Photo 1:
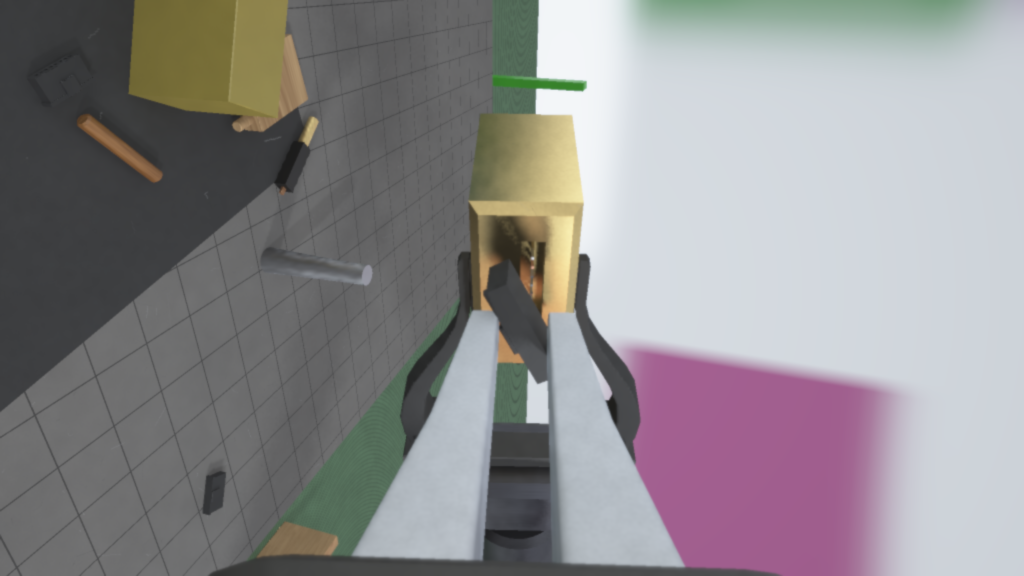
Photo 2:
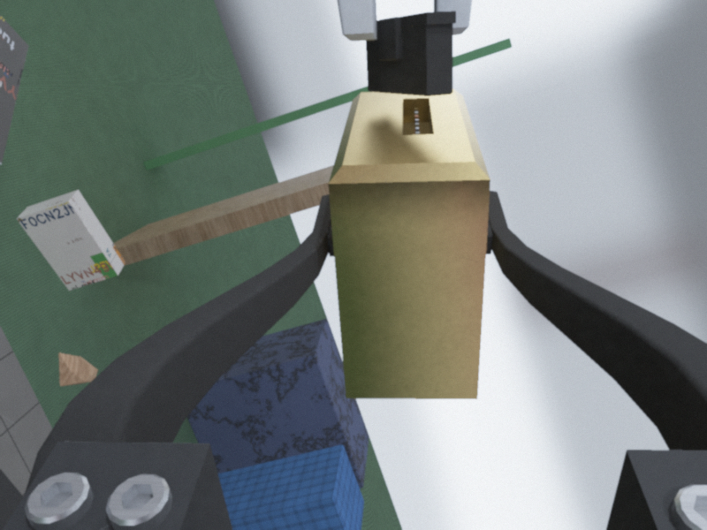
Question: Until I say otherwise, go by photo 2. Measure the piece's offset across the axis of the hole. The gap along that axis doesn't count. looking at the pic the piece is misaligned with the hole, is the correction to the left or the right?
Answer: to the right
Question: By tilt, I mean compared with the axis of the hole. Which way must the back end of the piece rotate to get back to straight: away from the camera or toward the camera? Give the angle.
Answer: Toward the camera, 10°
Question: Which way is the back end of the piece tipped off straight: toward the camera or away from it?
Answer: The back end is tipped away from the camera.
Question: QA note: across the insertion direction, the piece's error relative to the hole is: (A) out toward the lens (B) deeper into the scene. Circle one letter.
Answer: A
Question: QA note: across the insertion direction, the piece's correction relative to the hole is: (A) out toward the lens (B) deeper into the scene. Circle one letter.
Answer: B
